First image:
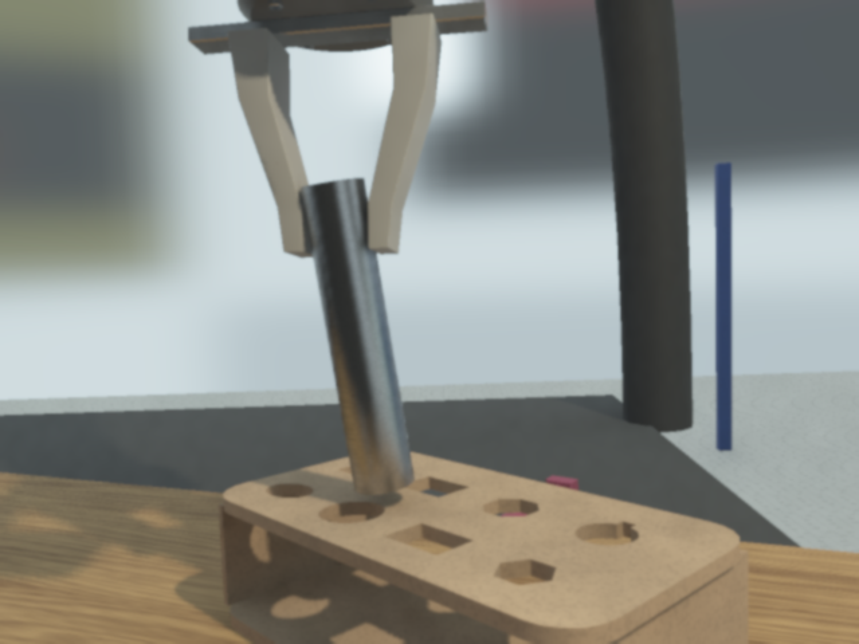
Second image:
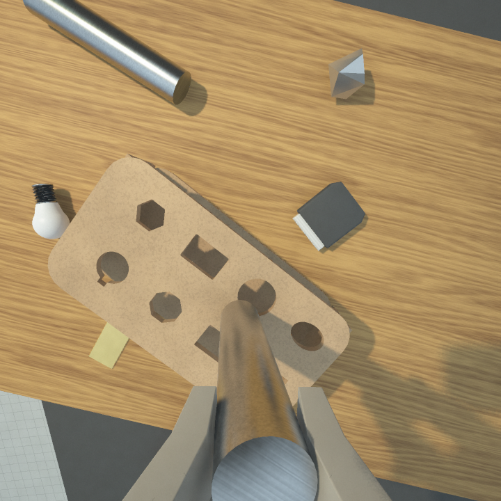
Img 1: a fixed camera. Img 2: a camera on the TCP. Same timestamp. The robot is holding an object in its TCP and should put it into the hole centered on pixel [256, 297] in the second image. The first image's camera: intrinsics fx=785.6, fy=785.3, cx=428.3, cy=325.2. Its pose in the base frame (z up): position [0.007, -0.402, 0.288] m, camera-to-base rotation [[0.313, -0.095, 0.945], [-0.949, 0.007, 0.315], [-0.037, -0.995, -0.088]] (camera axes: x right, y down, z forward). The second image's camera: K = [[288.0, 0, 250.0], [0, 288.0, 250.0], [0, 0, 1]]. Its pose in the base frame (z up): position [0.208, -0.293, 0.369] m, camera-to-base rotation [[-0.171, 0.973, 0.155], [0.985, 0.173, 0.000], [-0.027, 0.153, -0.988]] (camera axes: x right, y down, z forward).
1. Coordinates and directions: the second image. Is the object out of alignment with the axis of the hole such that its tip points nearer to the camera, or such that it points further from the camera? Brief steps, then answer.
If it were straight, the object would be seen about 22° from end-on
It's seen about 18° from end-on
Its back end leans 22 - 18 = 4° nearer to the camera, so its tip points further from the camera
=> Further

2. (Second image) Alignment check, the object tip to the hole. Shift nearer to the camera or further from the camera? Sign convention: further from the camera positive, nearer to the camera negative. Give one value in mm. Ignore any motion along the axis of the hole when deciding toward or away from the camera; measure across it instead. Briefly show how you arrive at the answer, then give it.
The second image: tip at (239, 318), hole at (256, 297)
The first image: tip at (384, 483), hole at (351, 511)
Let g be the gap along the axis, d the offset away from the second image's camera, and s the offset to the right in the second image
s ≈ -9.3 mm
In the second image it looks 12.8 mm out along the axis: 0.31 g + 0.95 d + 0.08 s = 12.8
In the first image it looks 9.7 mm out along the axis: 0.95 g + 0.29 d + 0.11 s = 9.7
Solving: g = 7.7 mm, d = 11.7 mm
=> -11.7

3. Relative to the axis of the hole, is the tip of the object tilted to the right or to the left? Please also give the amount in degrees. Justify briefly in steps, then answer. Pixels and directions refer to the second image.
Tip at (239, 318)
50 mm back along its center line: (245, 355)
If it were straight, that would be at (232, 363)
The difference has a component of 12.2 px to the right
At about 2.3 px/mm, that's 12.2 / 2.3 = 5.3 mm
Its back end leans asin(5.3 / 50) = 6° that way, so its tip points to the left
=> 6° left

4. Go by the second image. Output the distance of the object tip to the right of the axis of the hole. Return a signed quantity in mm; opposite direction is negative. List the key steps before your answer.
Tip at (239, 318), hole at (256, 297)
Gap along the axis ≈ 7.6 mm
Pushed straight in, it lands at (240, 314)
Its miss has a component of 14.7 px to the left
Scale that way ≈ 1.59 px/mm
Offset = 14.7 / 1.59 = 9.2 mm
=> -9.2

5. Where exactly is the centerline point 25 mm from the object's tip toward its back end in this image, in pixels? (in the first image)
(373, 419)

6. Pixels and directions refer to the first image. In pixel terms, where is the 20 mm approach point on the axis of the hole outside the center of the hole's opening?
(349, 458)

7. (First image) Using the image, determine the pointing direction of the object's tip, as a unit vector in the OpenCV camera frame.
[0.16, 0.98, 0.14]

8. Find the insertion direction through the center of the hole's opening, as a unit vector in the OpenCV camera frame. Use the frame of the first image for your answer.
[0.04, 1.00, 0.09]

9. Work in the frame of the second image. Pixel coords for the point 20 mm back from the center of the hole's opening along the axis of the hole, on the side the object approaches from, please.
(256, 308)

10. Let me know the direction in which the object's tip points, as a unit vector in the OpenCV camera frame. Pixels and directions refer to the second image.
[-0.09, -0.09, 0.99]

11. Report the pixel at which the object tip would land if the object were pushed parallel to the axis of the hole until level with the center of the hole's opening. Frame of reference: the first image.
(385, 502)
